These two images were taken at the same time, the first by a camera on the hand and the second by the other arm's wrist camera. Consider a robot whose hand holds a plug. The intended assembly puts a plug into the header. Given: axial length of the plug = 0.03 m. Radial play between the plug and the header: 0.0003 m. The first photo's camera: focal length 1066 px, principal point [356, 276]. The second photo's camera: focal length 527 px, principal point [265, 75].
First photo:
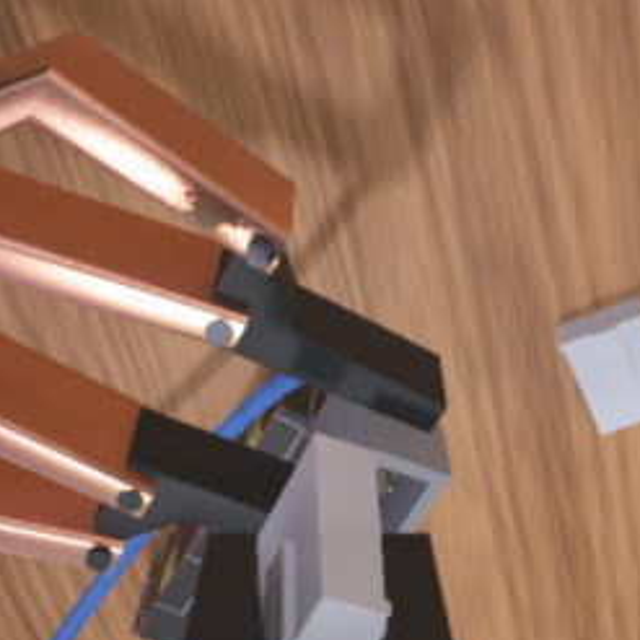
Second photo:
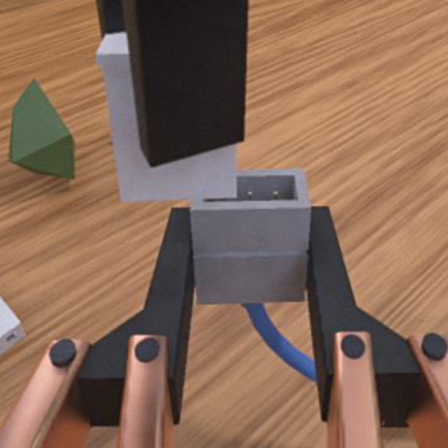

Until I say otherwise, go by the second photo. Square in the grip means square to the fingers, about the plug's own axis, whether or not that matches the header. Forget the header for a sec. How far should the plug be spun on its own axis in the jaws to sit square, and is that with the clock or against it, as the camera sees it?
23 degrees against the clock

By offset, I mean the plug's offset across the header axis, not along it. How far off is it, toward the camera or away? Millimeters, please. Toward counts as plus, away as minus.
+17 mm

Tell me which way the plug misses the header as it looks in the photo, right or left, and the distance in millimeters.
Left, 14 millimeters

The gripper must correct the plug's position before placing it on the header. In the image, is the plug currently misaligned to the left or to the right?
To the left

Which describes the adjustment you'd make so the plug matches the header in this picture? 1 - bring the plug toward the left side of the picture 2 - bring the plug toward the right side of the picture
2
